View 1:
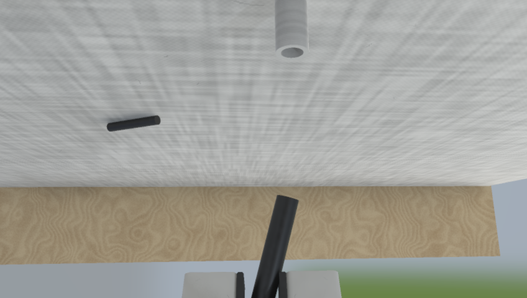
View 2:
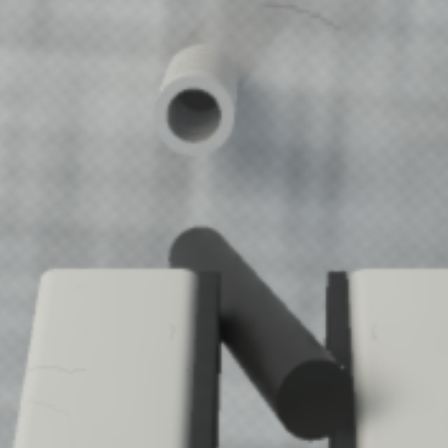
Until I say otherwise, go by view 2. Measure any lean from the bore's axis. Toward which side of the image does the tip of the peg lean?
Left

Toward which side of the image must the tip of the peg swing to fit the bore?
Right

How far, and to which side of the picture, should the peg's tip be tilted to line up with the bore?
15° to the right

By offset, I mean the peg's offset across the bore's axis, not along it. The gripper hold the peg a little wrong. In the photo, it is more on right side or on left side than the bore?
Right side

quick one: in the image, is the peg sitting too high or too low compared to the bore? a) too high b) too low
b

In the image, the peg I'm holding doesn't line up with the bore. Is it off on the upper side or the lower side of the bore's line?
lower
